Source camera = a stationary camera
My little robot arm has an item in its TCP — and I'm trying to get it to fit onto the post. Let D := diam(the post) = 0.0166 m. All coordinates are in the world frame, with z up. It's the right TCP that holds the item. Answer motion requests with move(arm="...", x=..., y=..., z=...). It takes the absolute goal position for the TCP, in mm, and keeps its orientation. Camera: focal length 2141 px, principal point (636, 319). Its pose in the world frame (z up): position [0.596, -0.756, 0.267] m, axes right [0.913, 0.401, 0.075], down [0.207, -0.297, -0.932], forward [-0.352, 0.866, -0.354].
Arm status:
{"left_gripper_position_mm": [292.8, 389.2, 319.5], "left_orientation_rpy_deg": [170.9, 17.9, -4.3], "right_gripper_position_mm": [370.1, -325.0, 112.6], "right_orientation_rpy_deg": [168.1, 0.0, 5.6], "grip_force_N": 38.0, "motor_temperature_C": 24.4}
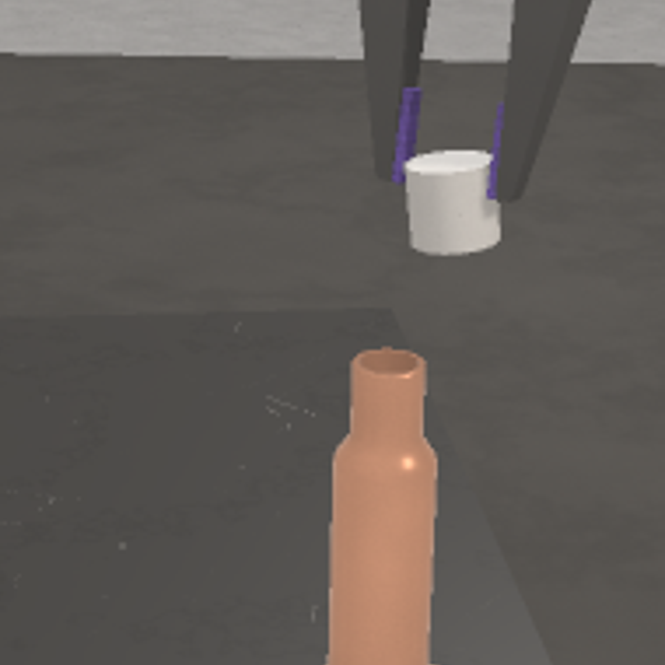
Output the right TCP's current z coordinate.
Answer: 112.6
